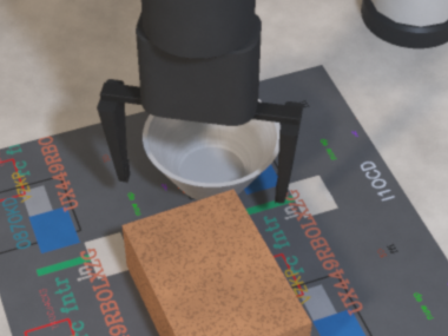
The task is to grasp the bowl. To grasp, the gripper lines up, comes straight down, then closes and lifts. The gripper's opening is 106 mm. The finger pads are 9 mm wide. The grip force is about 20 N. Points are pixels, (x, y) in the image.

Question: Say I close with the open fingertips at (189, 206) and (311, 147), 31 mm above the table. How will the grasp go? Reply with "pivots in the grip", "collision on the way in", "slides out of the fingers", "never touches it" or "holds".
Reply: slides out of the fingers
